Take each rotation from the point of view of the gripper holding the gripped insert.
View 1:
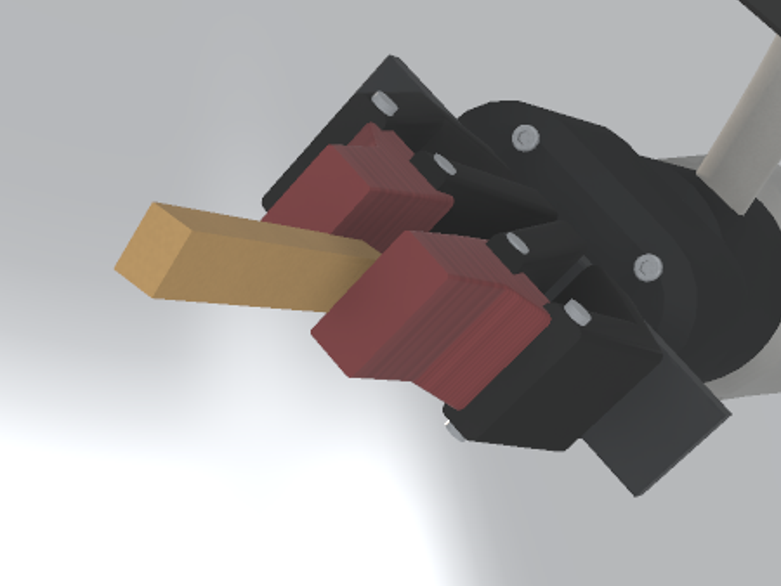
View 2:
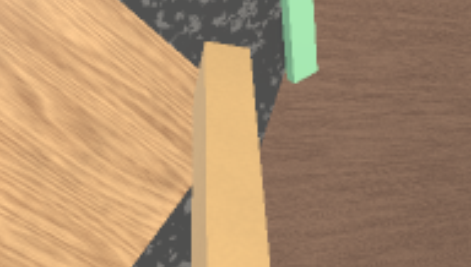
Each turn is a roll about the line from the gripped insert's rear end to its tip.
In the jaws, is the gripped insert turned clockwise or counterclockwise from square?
clockwise
